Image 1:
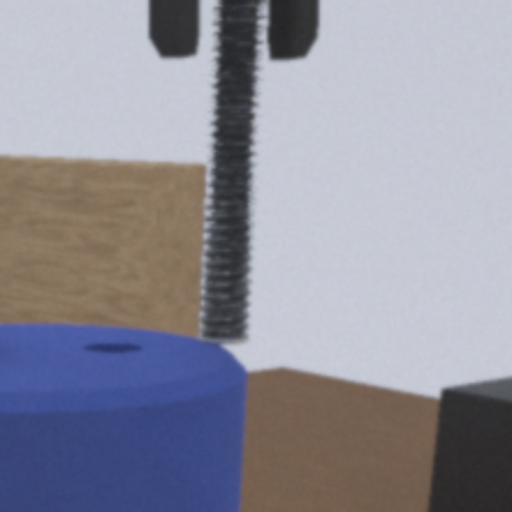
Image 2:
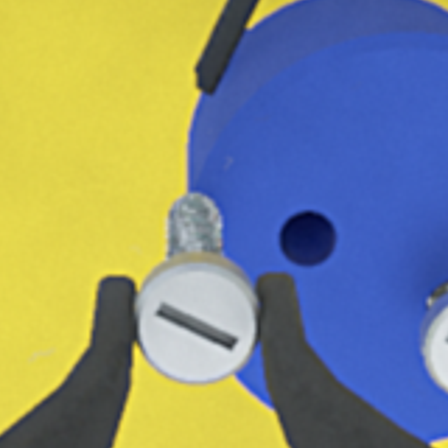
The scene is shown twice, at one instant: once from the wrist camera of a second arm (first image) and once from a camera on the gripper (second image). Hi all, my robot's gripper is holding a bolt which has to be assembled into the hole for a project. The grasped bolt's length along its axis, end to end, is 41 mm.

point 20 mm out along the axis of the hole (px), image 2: (321, 287)
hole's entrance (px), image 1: (112, 347)
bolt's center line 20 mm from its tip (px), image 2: (194, 264)
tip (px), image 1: (223, 341)
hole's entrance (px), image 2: (307, 239)
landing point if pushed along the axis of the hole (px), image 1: (223, 342)
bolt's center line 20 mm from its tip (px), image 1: (232, 153)
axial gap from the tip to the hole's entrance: 0.2 mm
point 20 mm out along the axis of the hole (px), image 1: (116, 155)
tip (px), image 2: (193, 218)

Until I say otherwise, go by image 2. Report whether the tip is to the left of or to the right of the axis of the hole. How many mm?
left, 13.0 mm
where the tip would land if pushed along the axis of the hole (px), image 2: (193, 217)

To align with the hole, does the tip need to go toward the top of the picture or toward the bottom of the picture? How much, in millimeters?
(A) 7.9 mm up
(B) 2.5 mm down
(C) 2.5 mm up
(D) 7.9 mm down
B

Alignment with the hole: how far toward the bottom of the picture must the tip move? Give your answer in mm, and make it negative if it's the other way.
2.5
